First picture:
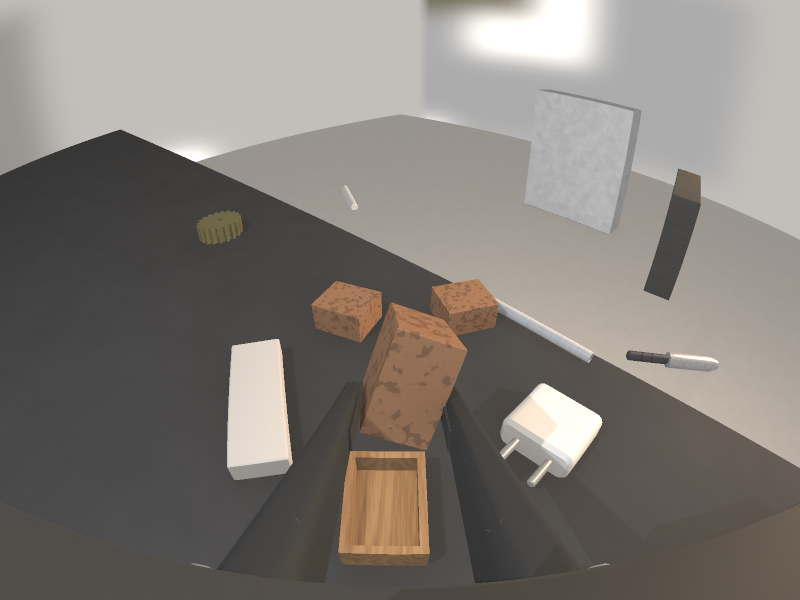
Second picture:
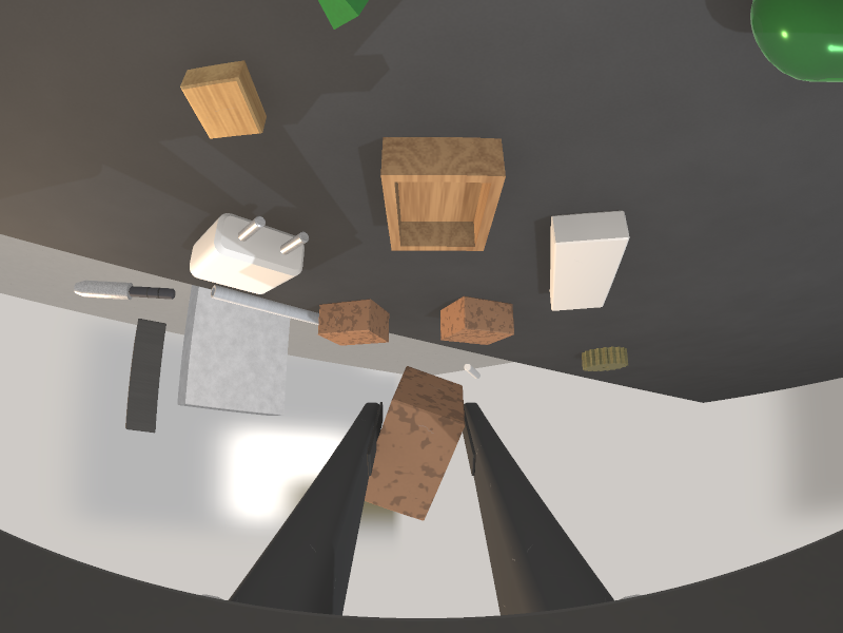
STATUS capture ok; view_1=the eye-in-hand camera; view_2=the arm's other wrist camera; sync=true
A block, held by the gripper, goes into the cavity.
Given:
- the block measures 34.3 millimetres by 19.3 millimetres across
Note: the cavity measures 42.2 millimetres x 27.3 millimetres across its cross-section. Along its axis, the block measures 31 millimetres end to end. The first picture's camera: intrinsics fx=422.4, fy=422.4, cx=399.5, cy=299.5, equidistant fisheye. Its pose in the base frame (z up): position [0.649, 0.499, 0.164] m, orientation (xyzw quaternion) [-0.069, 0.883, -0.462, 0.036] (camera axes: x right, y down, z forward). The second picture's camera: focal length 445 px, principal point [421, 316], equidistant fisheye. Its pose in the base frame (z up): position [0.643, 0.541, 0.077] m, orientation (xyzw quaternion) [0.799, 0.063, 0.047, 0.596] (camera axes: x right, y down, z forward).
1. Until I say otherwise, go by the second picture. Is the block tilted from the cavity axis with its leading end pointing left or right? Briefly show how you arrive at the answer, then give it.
Leading end at [432, 391]
30 mm back along its center line: [399, 477]
If it were straight, that would be at [432, 496]
The difference has a component of 35.5 px left
At about 3.43 px/mm, that's 35.5 / 3.43 = 10.3 mm
Its rear end leans asin(10.3 / 30) = 20° that way, so its leading end points right
Final answer: right
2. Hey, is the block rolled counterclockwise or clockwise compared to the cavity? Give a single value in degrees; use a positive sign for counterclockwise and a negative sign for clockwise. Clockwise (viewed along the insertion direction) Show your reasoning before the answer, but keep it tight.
Across its leading end, its midline runs from [401, 380] to [462, 401]
Matched to the cavity, that would run from [401, 380] to [462, 401]
So it's rolled about 0°
Final answer: 0
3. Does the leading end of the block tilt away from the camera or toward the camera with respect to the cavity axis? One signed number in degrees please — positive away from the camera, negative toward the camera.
-25
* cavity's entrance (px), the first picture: [385, 499]
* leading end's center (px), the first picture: [389, 416]
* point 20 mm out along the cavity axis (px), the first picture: [383, 474]
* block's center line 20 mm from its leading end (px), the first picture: [411, 358]
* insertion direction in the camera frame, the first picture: [0.00, 0.82, 0.57]
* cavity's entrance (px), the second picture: [440, 218]
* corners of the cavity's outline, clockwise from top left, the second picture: [394, 182], [491, 183], [475, 246], [400, 246]
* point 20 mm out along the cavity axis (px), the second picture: [441, 275]
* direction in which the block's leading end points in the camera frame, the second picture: [0.33, -0.93, -0.16]
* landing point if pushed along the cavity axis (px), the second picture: [431, 218]
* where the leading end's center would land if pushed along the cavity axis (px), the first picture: [392, 499]
